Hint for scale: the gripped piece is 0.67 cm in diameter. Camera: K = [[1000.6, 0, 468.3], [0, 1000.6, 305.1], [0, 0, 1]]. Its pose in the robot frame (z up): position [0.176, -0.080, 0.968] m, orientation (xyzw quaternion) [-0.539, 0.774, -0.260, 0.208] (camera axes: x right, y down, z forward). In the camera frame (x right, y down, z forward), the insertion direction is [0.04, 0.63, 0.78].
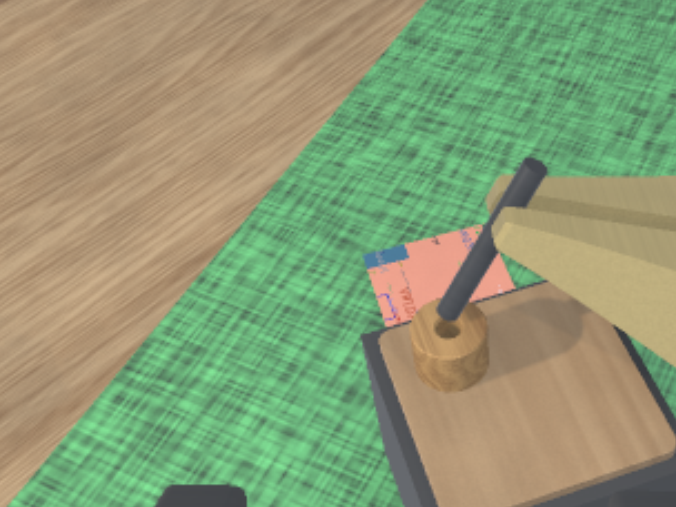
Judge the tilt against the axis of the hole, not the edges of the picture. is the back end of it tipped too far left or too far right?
right

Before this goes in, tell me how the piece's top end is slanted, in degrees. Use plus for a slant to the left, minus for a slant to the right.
-28°

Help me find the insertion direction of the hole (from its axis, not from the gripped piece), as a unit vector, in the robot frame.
[0.00, 0.00, -1.00]

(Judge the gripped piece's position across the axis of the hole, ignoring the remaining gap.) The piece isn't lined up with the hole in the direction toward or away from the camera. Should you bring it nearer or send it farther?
Nearer

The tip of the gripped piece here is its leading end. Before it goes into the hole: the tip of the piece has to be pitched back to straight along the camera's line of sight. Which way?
Away from the lens

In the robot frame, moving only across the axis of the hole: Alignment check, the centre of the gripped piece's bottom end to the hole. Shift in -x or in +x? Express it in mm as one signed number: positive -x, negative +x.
2.7
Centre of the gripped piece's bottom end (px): (447, 312)
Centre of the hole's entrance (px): (448, 326)
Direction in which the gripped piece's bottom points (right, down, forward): [-0.42, 0.69, 0.59]
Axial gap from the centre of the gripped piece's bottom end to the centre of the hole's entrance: 2.8 mm
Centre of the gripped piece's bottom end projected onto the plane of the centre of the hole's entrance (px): (447, 318)
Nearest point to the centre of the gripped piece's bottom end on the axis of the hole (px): (447, 320)
